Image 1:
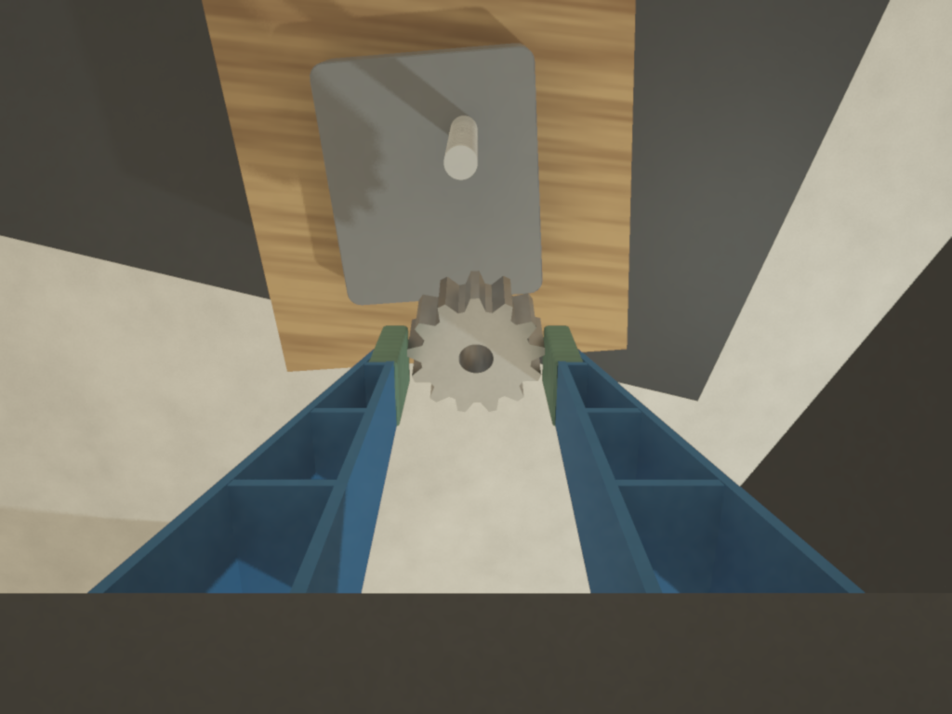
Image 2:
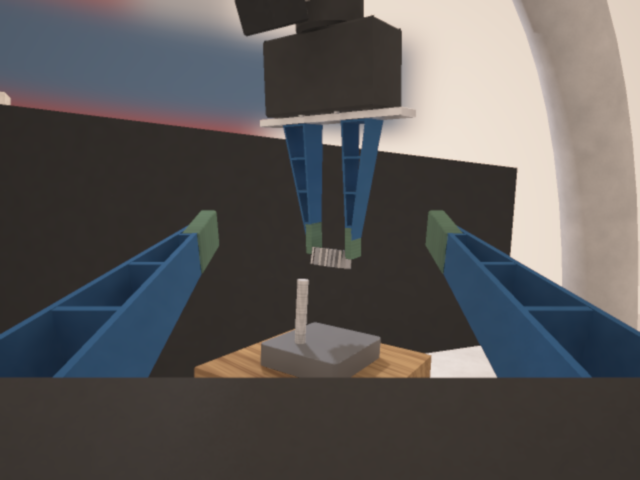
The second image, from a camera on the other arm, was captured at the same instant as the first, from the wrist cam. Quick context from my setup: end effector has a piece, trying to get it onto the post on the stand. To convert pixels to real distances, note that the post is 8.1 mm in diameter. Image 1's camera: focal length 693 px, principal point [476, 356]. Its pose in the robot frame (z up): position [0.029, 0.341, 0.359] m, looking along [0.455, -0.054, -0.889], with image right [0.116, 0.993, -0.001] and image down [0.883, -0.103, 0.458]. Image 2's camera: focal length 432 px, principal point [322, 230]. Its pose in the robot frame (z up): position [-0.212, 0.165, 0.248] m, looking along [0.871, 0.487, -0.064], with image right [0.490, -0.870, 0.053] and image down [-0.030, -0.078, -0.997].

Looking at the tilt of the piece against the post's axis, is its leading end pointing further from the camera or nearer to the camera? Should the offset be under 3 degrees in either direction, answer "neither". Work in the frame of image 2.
nearer

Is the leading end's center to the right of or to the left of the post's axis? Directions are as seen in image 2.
right

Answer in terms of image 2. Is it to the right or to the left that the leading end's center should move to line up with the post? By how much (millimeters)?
21.2 mm left

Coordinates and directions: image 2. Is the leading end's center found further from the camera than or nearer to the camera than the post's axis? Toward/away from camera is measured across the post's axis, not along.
further

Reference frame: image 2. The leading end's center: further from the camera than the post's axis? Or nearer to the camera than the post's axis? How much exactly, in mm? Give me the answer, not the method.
35.3 mm further

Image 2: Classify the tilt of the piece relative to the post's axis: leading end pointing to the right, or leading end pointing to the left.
left
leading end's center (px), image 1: [476, 328]
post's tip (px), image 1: [460, 162]
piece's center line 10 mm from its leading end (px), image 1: [476, 350]
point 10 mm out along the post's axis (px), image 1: [459, 172]
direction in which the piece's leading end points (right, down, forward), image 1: [0.00, -0.56, 0.83]
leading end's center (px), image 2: [330, 265]
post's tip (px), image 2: [303, 279]
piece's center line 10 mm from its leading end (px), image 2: [332, 253]
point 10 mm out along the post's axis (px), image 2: [303, 266]
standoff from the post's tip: 6.6 mm
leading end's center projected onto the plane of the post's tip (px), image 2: [330, 273]
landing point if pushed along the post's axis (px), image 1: [476, 318]

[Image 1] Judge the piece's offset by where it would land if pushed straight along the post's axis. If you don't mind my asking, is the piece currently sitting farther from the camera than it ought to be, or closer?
farther
